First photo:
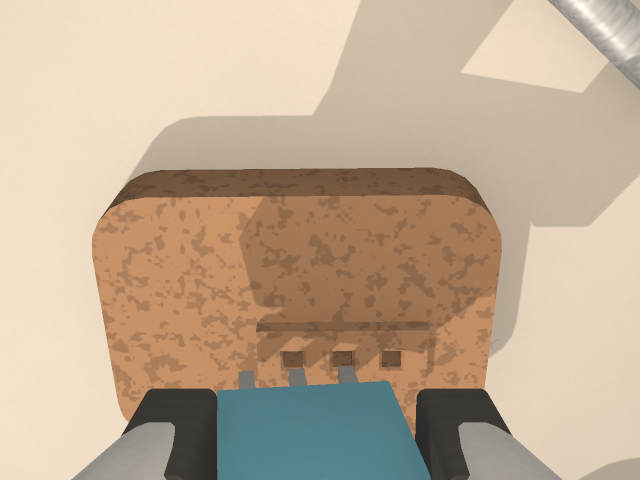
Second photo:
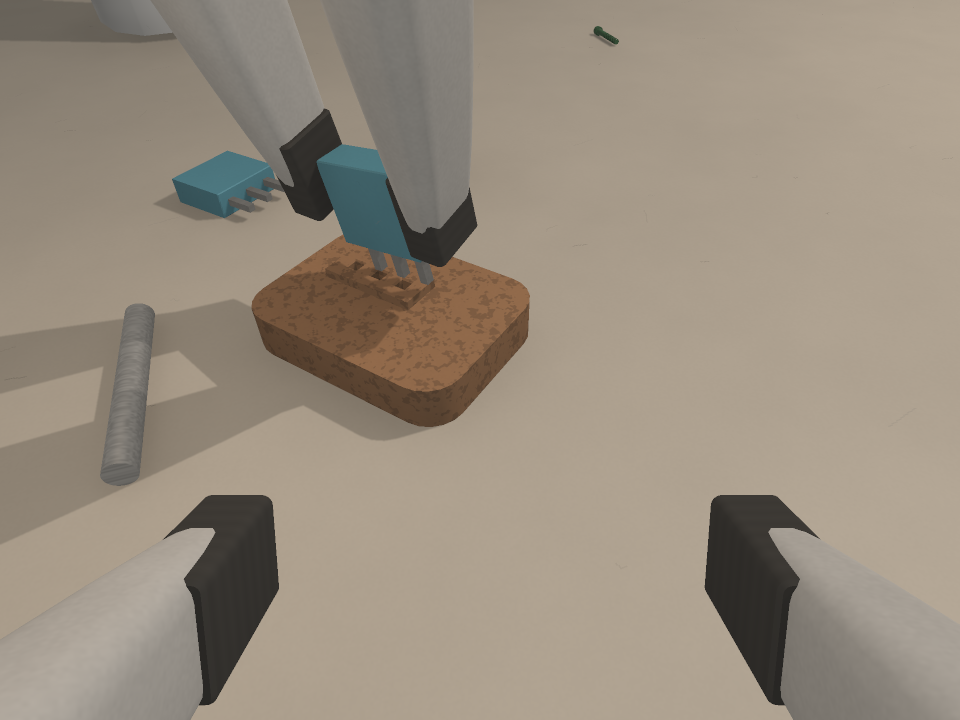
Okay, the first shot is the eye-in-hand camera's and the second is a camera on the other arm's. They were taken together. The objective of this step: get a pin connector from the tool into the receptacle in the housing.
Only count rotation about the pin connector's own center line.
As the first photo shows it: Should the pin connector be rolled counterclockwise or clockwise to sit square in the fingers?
counterclockwise
